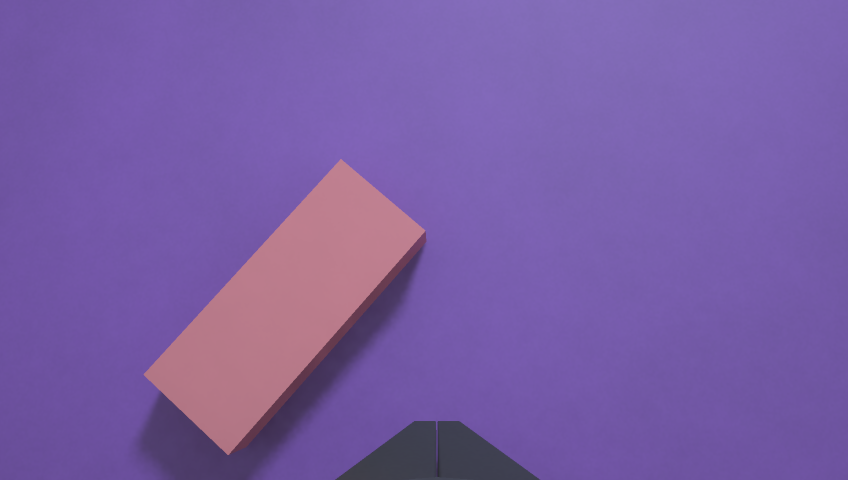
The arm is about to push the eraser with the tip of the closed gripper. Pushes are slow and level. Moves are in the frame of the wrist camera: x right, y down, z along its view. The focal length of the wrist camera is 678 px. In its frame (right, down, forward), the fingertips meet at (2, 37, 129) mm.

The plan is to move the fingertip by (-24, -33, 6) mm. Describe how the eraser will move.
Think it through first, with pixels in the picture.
The push goes from (436, 432) to (316, 259).
In the picture, it goes mostly up.
The center of mass is at (293, 304).
The push's line passes right of the center of mass.
Pushing up, right of the center of mass, turns it counterclockwise.
Answer: It slides, and turns counterclockwise by about 25° (seen from above).

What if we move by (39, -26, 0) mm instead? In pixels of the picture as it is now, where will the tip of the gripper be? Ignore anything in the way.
(644, 295)
